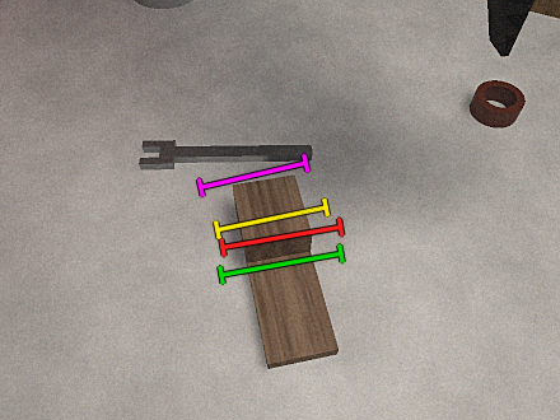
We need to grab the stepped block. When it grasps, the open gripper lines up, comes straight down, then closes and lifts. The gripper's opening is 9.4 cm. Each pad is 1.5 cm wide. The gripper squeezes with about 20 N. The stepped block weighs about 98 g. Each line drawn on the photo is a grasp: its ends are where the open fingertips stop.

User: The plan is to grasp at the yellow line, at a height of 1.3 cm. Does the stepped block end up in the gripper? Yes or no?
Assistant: Yes
